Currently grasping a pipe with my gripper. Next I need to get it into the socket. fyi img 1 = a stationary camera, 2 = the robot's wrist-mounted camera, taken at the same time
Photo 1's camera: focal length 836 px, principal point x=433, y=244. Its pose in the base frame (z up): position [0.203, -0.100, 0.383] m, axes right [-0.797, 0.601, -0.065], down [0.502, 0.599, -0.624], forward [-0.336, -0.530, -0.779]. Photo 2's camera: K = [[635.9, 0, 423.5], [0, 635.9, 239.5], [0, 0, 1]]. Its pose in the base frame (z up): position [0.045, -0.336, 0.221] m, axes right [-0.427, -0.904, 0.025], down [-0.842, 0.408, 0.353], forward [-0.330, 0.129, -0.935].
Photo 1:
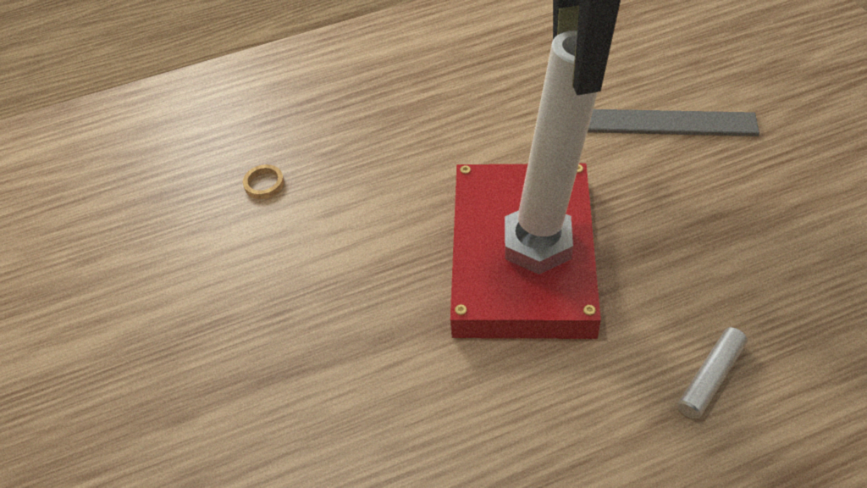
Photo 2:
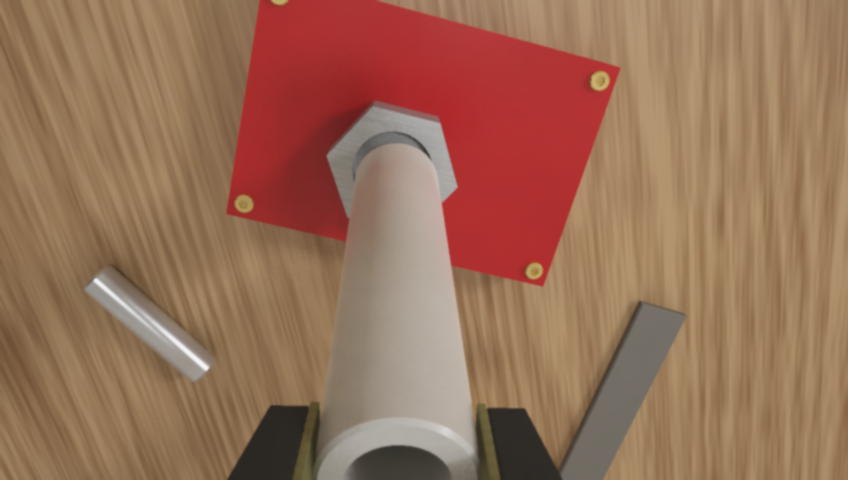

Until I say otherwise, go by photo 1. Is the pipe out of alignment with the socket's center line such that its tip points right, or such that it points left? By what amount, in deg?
7° left
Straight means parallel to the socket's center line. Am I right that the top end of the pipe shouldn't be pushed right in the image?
Yes
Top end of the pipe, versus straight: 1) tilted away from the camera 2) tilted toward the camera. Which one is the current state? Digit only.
1
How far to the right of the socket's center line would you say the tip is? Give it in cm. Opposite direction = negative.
+0.08
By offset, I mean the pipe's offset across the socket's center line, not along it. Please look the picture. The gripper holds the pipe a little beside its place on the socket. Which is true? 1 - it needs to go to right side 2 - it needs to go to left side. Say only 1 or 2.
2
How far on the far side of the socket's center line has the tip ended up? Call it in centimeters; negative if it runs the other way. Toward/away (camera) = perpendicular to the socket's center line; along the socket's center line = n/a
+0.16
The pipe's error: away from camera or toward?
Away from the camera.
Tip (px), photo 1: x=540, y=219
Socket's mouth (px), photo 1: x=538, y=230
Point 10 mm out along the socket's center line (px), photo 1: x=539, y=219
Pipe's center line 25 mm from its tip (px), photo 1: x=548, y=186
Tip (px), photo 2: x=396, y=182
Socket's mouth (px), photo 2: x=392, y=171
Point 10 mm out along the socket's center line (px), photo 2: x=392, y=180
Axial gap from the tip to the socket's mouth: 0.80 cm
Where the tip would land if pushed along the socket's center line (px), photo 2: x=396, y=175
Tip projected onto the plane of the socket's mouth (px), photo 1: x=540, y=228
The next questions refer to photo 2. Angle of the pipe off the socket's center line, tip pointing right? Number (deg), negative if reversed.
-1
